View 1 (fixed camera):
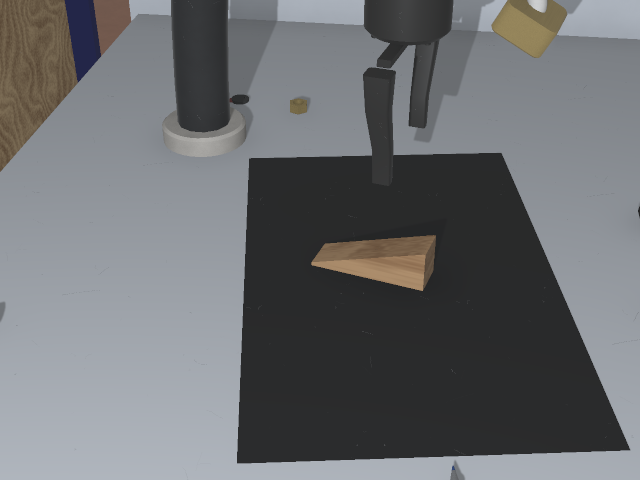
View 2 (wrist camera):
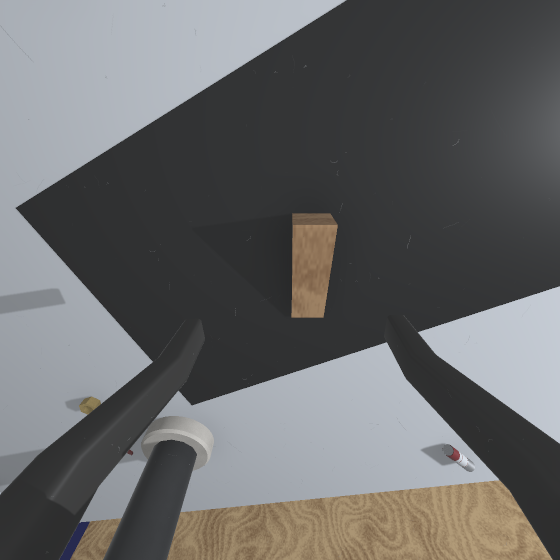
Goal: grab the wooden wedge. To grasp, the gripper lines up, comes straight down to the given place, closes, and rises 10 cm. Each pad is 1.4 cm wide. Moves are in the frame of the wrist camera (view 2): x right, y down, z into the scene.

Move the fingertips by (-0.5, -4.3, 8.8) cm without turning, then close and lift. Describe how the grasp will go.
It's held firmly, and lifts cleanly.

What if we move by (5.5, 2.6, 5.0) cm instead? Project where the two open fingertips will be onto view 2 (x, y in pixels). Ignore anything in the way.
(300, 353) and (435, 351)

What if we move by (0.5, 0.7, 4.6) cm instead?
(229, 328) and (365, 325)

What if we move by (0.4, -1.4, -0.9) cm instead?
(205, 305) and (401, 301)

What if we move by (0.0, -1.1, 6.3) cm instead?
(227, 300) and (351, 297)
